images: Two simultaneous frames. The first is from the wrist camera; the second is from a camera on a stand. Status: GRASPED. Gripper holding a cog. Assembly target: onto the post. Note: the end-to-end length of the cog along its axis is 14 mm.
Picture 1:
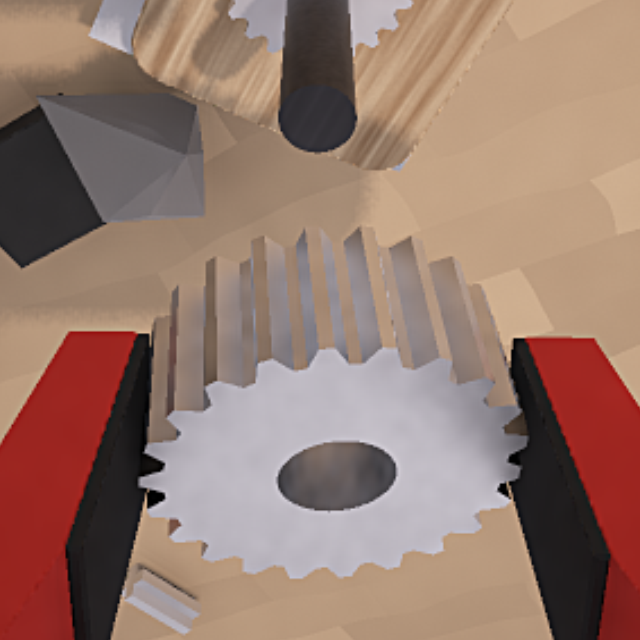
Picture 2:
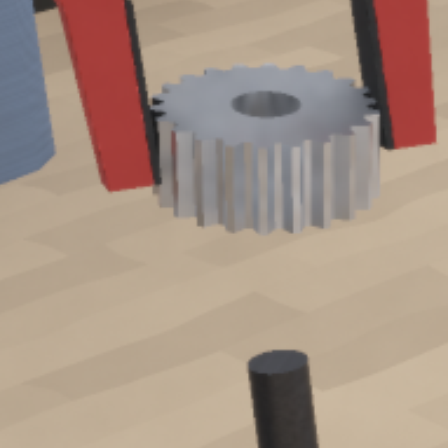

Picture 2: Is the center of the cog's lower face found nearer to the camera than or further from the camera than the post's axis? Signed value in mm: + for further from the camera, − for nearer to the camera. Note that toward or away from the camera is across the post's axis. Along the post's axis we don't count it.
-8
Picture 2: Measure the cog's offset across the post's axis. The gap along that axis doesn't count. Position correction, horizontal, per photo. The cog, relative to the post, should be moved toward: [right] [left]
Left
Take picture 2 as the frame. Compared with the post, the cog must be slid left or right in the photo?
Left
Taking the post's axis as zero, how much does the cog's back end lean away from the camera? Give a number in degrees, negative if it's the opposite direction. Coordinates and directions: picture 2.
-5
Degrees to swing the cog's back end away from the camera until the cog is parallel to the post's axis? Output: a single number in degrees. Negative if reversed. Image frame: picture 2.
+5
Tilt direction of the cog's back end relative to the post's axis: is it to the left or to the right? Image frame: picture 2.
right
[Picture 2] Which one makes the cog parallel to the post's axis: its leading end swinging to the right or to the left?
right
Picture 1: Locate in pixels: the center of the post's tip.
(317, 119)
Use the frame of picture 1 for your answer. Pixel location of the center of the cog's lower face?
(322, 353)
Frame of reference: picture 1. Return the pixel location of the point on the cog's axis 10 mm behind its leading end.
(333, 441)
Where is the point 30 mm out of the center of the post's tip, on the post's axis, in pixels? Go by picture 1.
(317, 281)
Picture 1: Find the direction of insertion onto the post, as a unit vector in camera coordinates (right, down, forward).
[0.01, -0.54, 0.84]
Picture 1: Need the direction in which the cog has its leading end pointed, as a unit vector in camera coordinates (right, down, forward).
[-0.08, -0.61, 0.79]
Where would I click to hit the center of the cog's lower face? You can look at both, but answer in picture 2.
(266, 188)
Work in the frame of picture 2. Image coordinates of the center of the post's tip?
(277, 361)
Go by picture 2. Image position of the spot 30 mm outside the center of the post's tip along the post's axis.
(255, 183)
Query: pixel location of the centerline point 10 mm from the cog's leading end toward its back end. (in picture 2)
(266, 126)
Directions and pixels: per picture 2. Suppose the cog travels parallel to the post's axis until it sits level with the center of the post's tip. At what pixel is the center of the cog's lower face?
(290, 379)
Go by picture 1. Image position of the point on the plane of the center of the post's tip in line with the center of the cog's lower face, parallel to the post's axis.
(321, 172)
